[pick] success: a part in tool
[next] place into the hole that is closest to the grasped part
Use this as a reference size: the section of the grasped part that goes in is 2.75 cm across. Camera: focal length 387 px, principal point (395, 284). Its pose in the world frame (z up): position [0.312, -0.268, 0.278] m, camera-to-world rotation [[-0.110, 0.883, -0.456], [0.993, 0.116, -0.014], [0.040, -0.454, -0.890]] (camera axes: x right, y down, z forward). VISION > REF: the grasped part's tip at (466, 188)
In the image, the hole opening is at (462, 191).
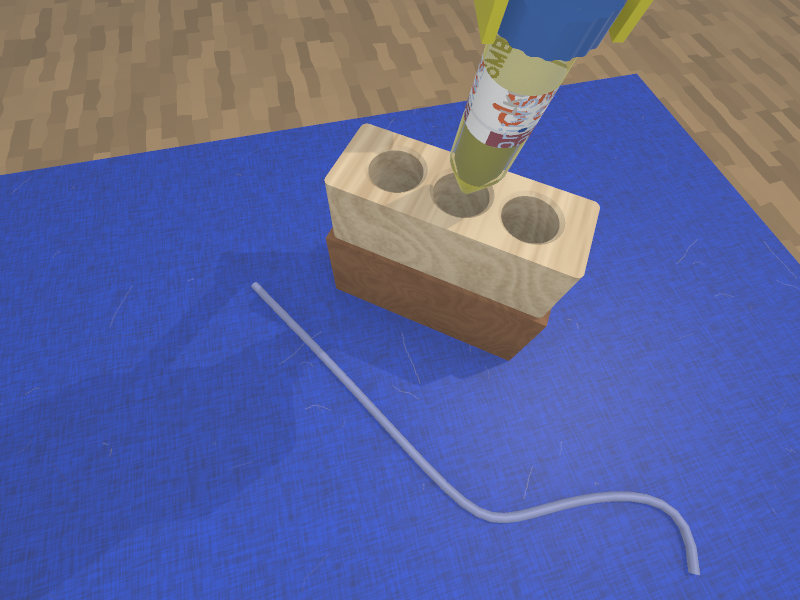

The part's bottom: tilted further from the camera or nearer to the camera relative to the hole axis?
Further
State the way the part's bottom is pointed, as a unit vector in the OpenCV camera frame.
[-0.06, 0.28, 0.96]
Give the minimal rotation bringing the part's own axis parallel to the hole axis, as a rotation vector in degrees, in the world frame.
[2, -11, 0]
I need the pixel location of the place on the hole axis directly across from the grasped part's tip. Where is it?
(462, 189)
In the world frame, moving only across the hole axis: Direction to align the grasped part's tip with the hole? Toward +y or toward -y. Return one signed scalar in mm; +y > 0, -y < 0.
-2.0
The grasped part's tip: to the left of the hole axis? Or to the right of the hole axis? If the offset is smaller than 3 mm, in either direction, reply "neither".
neither
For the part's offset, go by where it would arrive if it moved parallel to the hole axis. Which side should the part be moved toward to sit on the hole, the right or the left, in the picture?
left
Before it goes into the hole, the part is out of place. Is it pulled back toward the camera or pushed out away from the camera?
Pushed out
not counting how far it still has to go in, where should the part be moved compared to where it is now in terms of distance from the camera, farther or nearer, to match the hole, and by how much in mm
nearer, 1.6 mm
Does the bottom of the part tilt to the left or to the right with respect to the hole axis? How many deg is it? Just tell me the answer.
4.4 deg left
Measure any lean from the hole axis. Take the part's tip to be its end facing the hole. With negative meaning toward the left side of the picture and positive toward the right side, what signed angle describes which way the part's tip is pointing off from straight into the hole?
-4.4°
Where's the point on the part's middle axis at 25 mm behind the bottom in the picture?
(479, 160)
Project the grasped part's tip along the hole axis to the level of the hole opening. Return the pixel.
(465, 190)
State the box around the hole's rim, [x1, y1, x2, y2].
[433, 170, 490, 214]
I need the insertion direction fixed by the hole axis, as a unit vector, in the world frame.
[0.00, 0.00, -1.00]
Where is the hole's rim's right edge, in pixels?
(490, 199)
